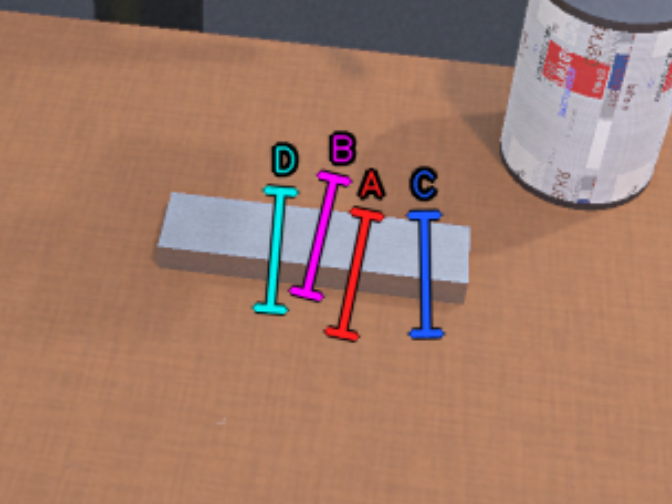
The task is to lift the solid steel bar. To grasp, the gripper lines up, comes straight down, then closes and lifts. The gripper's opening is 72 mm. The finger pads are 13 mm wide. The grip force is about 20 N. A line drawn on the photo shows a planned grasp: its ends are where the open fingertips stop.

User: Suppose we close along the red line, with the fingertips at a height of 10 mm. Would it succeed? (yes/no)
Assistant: yes
